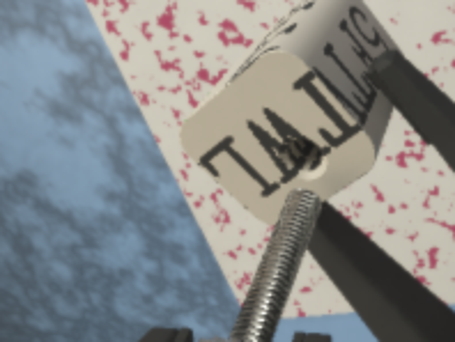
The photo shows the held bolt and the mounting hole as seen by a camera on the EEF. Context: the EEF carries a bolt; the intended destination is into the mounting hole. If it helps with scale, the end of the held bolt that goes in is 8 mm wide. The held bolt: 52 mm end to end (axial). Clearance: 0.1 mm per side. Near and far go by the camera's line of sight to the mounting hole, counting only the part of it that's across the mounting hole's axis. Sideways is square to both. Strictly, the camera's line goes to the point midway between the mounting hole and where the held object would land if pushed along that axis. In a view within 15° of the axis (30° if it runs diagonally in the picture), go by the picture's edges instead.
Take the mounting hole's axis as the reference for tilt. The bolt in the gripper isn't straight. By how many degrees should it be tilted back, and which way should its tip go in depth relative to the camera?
9°, tip away from the camera

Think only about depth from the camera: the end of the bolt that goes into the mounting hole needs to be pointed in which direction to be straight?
Away from the camera

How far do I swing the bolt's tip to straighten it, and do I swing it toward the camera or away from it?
9°, away from the camera

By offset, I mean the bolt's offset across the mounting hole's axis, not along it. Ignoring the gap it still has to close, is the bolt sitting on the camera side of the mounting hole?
No

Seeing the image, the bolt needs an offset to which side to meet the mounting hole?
The left
